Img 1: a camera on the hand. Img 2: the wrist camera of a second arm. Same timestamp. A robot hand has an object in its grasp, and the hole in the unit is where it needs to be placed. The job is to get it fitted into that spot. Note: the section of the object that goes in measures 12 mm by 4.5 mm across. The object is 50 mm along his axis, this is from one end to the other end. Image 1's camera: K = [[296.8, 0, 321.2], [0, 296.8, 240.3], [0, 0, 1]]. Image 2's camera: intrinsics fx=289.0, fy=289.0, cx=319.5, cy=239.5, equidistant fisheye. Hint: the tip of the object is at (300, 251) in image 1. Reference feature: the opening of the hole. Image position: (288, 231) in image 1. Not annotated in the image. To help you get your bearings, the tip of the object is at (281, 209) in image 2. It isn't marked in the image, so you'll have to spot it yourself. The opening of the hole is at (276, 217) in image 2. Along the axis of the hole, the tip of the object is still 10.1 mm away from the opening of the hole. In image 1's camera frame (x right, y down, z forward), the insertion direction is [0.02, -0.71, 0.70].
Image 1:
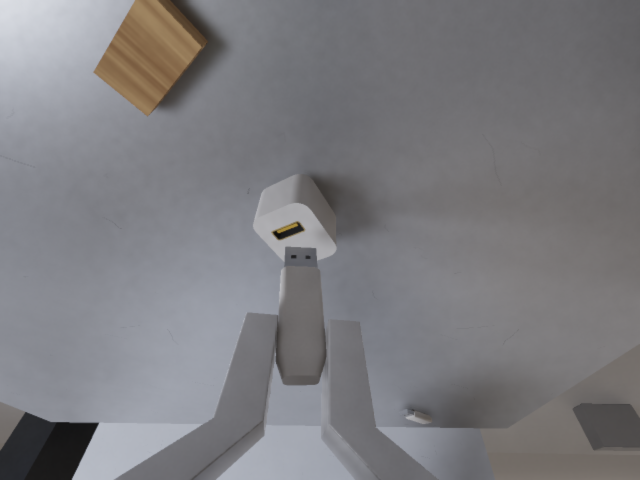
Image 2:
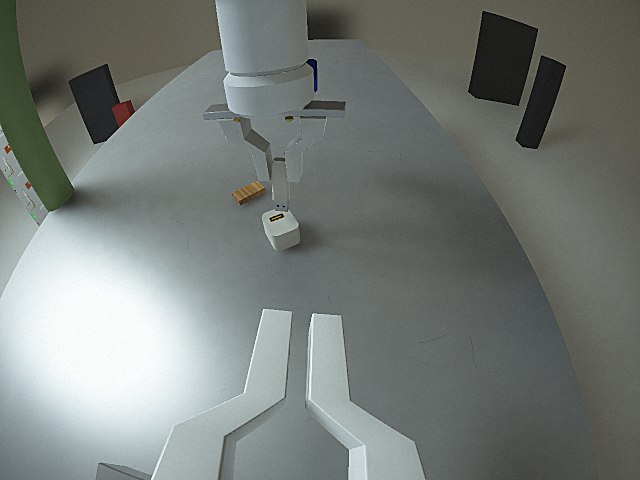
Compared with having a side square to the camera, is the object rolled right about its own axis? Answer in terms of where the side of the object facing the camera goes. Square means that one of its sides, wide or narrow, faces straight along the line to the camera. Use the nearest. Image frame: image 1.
yes
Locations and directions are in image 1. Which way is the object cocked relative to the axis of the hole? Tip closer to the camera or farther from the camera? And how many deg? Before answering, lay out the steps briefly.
Tip at (300, 251)
30 mm back along its center line: (300, 316)
If it were straight, that would be at (293, 320)
The difference has a component of 4.1 px closer to the camera
At about 1.64 px/mm, that's 4.1 / 1.64 = 2.5 mm
Its back end leans asin(2.5 / 30) = 5° that way, so its tip points farther from the camera
Answer: farther, 5 degrees
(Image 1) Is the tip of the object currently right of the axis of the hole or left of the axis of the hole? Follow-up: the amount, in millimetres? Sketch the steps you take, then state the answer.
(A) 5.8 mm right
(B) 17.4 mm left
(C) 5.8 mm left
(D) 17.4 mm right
Tip at (300, 251), hole at (288, 231)
Gap along the axis ≈ 10.1 mm
Pushed straight in, it lands at (302, 233)
Its miss has a component of 14.1 px right
Scale that way ≈ 2.43 px/mm
Offset = 14.1 / 2.43 = 5.8 mm
Answer: A
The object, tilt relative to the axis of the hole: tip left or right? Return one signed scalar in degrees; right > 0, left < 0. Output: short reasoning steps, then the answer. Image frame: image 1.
Tip at (300, 251)
30 mm back along its center line: (300, 316)
If it were straight, that would be at (293, 320)
The difference has a component of 6.5 px right
At about 3.17 px/mm, that's 6.5 / 3.17 = 2.1 mm
Its back end leans asin(2.1 / 30) = 4° that way, so its tip points left
Answer: -4
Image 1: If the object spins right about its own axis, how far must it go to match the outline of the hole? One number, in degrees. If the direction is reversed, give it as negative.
-35
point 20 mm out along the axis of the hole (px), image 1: (282, 268)
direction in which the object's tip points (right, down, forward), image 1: [-0.06, -0.66, 0.75]
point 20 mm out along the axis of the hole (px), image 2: (273, 200)
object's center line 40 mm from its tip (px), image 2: (280, 170)
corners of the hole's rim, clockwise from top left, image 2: (269, 218), (282, 213), (284, 216), (271, 221)
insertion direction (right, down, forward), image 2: [0.02, 0.66, 0.75]
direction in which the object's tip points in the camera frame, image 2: [-0.06, 0.71, 0.70]
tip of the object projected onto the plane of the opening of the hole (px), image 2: (282, 218)
